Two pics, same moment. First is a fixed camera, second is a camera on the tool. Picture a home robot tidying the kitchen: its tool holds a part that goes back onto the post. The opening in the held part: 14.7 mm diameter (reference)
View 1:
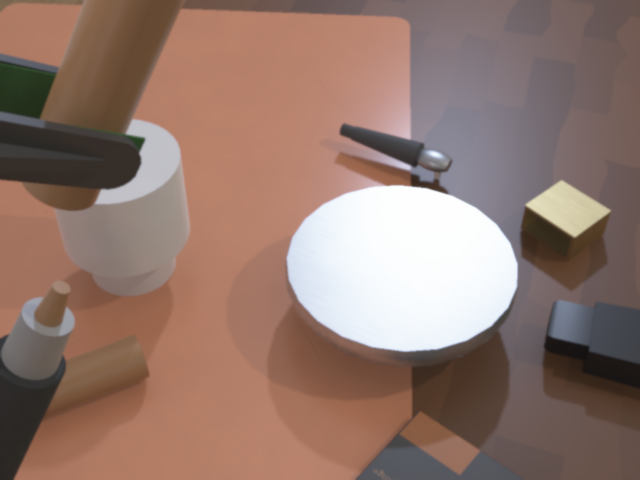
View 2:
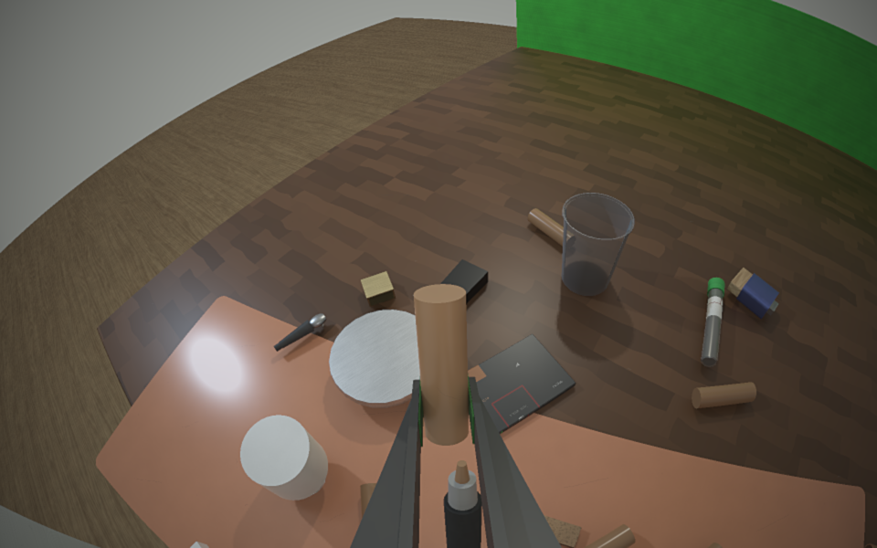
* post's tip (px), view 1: (61, 287)
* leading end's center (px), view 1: (59, 185)
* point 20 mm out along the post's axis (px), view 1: (89, 223)
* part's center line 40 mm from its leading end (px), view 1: (123, 27)
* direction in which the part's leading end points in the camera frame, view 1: [-0.46, 0.72, 0.52]
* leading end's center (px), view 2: (446, 431)
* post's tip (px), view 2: (461, 463)
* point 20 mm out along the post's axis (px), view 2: (460, 428)
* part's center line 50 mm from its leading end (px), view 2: (440, 314)
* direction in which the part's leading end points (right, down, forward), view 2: [0.05, 0.95, 0.31]
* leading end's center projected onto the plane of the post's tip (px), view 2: (449, 475)
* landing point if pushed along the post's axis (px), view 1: (25, 267)
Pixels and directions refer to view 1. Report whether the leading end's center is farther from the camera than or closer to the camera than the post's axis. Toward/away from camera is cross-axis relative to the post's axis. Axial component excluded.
farther
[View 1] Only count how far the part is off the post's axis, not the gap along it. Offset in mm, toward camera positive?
-2 mm
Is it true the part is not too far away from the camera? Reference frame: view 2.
Yes
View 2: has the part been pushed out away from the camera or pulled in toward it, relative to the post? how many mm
pulled in toward the camera, 7 mm
